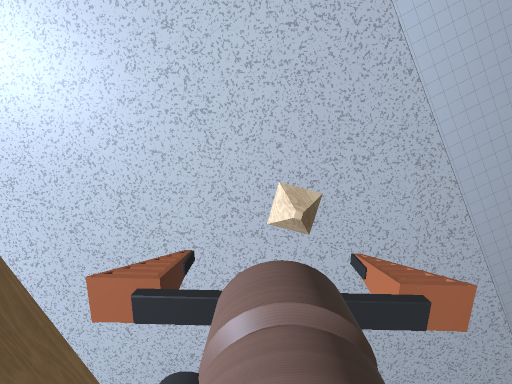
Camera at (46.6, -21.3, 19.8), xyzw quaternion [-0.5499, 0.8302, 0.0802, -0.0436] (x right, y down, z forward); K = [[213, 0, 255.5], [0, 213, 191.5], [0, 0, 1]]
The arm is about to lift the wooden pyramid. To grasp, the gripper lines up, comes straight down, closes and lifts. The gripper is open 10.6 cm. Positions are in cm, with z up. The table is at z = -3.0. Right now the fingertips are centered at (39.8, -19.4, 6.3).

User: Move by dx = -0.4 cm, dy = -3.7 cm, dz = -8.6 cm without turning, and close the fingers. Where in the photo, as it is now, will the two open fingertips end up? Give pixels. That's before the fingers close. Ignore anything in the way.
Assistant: (250, 207) and (350, 209)

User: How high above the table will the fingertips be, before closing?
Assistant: 0.6 cm

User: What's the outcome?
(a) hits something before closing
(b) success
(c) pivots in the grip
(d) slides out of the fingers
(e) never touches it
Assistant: d

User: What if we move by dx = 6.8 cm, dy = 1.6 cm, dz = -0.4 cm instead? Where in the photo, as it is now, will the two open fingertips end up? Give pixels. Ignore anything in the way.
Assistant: (129, 172) and (291, 175)

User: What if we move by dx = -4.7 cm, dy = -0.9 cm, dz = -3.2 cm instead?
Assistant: (238, 280) and (362, 283)
